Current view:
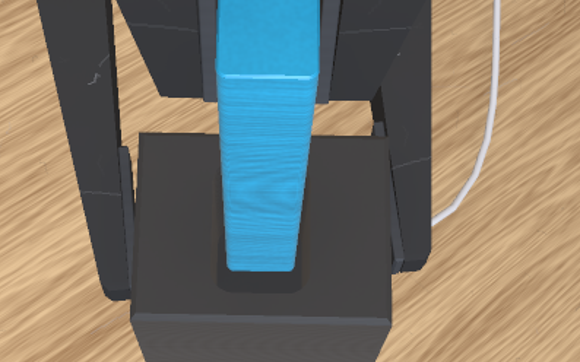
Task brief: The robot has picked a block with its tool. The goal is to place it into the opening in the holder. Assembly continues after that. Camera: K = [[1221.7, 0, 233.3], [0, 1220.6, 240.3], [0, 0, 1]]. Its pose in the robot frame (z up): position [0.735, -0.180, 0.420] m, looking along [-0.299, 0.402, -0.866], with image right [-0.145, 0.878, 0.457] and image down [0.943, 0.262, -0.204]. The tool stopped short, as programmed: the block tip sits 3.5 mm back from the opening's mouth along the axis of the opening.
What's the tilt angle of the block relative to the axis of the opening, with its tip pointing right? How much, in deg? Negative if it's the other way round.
0
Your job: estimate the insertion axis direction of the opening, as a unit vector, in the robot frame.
[0.00, 0.47, -0.88]
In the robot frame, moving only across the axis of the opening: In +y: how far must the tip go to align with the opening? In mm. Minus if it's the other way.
0.0
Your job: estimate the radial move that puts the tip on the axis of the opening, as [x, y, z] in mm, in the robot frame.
[0.0, 0.0, 0.0]
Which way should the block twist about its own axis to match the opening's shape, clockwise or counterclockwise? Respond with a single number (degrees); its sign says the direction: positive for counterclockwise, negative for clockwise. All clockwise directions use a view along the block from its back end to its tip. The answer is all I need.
0
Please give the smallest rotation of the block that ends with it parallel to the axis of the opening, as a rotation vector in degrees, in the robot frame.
[0, 0, 0]
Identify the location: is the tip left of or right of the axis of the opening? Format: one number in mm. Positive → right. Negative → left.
0.0
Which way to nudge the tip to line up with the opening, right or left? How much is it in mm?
0.0 mm
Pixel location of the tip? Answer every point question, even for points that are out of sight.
(261, 219)
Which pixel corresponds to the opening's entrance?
(261, 225)
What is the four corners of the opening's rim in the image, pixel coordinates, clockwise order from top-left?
(213, 159), (310, 161), (310, 294), (209, 292)
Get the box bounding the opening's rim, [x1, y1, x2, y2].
[209, 159, 310, 294]
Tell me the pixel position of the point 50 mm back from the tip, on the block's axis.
(264, 112)
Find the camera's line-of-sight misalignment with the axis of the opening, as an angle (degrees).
18 deg
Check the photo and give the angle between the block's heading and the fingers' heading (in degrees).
8 deg
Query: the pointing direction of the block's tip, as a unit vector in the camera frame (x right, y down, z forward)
[0.01, 0.30, 0.95]
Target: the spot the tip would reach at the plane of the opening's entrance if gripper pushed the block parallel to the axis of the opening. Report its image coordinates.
(261, 225)
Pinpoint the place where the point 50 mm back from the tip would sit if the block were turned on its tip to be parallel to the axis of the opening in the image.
(264, 112)
